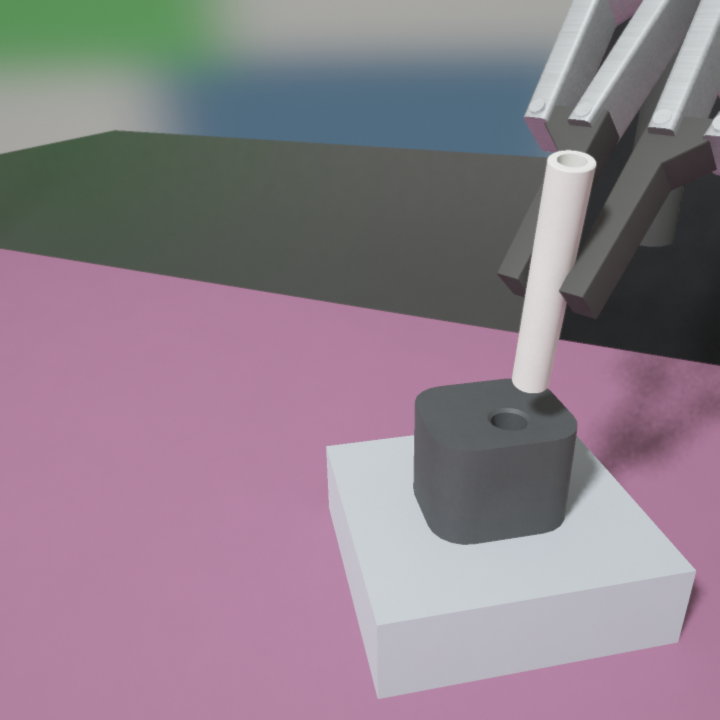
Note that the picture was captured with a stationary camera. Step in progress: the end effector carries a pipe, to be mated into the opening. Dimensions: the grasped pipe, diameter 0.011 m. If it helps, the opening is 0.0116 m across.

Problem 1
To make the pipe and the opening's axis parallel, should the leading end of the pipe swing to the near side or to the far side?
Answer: near side

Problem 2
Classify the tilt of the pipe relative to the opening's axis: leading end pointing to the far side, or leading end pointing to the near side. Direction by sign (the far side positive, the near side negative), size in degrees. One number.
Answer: 15

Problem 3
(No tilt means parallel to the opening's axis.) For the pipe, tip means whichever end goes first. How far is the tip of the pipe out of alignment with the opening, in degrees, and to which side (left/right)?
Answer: 3 degrees, left

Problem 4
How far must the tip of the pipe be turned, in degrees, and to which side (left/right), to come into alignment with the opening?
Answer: 3 degrees, right

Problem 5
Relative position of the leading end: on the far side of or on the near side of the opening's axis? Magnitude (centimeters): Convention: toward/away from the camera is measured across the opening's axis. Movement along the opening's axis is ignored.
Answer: 0.38 cm to the near side
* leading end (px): (530, 380)
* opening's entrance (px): (509, 418)
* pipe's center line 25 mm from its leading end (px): (542, 314)
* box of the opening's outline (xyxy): [490, 409, 528, 428]
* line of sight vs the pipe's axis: 48°
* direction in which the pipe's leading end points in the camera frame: [0.02, 0.75, 0.66]
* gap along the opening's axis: 1.65 cm
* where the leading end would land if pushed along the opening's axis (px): (525, 427)
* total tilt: 15°
